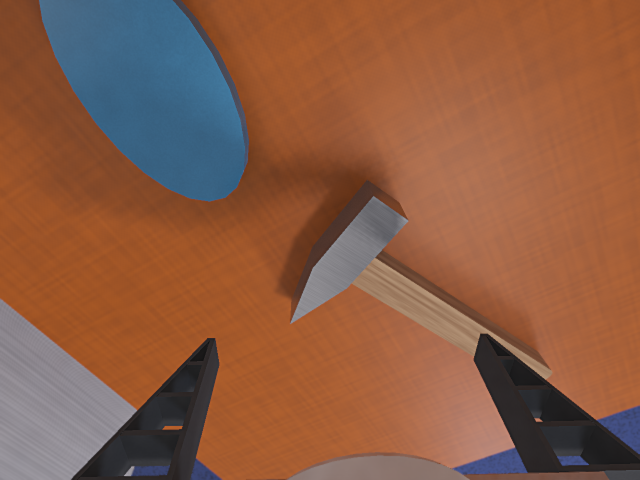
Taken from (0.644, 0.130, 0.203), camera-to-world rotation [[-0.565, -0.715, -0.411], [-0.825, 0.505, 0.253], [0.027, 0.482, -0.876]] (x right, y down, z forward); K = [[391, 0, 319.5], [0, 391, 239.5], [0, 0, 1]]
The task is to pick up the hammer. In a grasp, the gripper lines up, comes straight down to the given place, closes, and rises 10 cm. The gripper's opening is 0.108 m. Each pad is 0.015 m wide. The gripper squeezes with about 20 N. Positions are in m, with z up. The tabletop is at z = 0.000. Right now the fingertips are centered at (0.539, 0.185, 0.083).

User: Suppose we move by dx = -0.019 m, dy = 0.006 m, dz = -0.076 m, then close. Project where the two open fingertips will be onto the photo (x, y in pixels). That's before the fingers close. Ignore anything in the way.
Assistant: (256, 281) and (433, 279)

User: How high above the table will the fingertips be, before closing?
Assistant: 0.007 m

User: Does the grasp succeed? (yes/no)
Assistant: no
